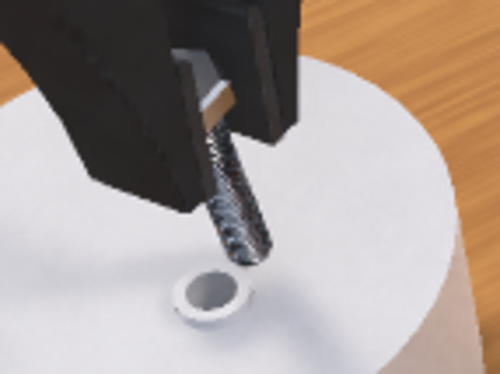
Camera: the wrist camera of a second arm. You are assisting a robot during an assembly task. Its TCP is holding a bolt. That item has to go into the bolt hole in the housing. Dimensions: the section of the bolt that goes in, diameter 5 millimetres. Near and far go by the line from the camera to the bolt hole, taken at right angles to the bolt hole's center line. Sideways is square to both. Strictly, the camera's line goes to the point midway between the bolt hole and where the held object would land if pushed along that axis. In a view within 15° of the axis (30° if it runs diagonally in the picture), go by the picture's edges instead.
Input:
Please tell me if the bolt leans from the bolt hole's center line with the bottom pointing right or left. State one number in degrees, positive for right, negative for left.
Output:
4
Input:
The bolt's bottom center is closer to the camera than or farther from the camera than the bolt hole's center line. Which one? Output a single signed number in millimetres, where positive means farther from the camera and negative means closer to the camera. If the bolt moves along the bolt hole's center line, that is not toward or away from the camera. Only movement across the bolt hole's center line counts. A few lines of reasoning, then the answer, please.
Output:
Bottom at (249, 247), bolt hole at (211, 290)
Gap along the axis ≈ 0.6 mm
Pushed straight in, it lands at (250, 251)
Its miss has a component of 27.8 px farther from the camera
Scale that way ≈ 6.99 px/mm
Offset = 27.8 / 6.99 = 4.0 mm
Answer: 4.0
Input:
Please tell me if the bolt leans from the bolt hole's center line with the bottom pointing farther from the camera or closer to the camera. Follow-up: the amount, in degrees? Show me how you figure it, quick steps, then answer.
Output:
Bottom at (249, 247)
10 mm back along its center line: (227, 195)
If it were straight, that would be at (230, 181)
The difference has a component of 11.7 px closer to the camera
At about 6.99 px/mm, that's 11.7 / 6.99 = 1.7 mm
Its rear end leans asin(1.7 / 10) = 10° that way, so its bottom points farther from the camera
Answer: 10° farther
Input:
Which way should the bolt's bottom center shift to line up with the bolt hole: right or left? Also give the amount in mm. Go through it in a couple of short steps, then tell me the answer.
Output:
Bottom at (249, 247), bolt hole at (211, 290)
Gap along the axis ≈ 0.6 mm
Pushed straight in, it lands at (250, 251)
Its miss has a component of 48.6 px right
Scale that way ≈ 9.89 px/mm
Offset = 48.6 / 9.89 = 4.9 mm
Answer: 4.9 mm left
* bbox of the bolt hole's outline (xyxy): [185, 271, 237, 310]
